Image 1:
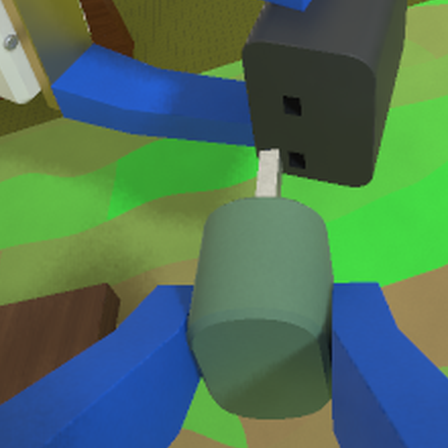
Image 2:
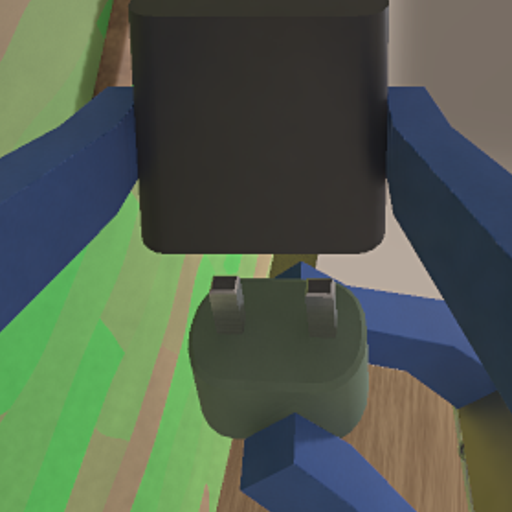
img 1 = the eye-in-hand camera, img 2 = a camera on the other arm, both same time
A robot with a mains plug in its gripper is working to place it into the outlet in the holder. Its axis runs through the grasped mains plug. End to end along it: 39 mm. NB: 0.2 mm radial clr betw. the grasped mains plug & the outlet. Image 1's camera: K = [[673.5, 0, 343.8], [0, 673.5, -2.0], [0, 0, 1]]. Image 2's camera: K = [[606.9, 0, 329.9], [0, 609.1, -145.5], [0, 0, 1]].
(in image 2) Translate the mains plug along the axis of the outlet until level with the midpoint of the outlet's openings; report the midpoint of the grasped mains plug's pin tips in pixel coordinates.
(270, 203)
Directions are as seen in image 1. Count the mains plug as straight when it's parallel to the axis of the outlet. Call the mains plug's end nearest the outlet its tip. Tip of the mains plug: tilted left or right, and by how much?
Left by 13°
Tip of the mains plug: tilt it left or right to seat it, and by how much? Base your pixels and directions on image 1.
Right by 13°
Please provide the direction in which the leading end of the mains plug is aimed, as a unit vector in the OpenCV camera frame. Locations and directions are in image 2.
[-0.04, -0.92, -0.40]
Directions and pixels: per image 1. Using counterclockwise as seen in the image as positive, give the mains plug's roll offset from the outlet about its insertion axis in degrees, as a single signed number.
4
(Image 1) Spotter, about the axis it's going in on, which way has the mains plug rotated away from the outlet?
Counterclockwise
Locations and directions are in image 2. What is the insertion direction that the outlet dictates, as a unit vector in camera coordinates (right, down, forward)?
[0.00, -0.99, -0.17]
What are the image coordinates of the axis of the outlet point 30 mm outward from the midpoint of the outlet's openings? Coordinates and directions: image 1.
(256, 240)
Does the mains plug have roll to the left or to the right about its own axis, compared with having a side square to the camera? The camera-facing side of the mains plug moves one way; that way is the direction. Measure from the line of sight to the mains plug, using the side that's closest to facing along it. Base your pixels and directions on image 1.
Left
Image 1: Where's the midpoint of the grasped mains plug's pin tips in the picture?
(278, 189)
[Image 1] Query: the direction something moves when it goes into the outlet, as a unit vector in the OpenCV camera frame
[0.23, -0.64, 0.74]
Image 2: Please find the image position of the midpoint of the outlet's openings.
(236, 212)
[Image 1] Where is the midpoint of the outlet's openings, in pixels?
(294, 134)
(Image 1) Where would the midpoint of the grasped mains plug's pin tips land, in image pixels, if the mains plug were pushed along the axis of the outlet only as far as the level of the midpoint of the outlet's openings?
(303, 118)
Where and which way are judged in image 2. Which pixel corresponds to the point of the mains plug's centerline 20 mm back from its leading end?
(278, 337)
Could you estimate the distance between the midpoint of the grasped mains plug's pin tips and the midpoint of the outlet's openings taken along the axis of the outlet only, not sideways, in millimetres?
20.8
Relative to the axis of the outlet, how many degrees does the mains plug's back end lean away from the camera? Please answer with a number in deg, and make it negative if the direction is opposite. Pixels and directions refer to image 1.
-6
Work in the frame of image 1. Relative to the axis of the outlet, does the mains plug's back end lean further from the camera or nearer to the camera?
Nearer
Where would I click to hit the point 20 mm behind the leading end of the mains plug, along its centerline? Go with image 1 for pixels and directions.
(271, 272)
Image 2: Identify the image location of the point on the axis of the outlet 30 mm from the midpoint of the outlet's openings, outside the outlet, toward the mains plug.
(239, 330)
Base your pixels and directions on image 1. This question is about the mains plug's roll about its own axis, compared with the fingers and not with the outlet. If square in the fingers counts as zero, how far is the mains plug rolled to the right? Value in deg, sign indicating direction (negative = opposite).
-4
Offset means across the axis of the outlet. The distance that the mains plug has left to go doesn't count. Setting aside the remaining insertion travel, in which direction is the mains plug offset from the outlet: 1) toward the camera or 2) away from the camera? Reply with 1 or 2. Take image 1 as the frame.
1
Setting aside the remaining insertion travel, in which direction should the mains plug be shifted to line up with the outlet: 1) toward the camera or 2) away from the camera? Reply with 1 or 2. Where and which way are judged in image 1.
2
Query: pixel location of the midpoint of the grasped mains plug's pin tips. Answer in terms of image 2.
(271, 284)
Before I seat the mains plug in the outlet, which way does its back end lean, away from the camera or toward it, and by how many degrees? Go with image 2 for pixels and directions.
Away from the camera, by 14 degrees.
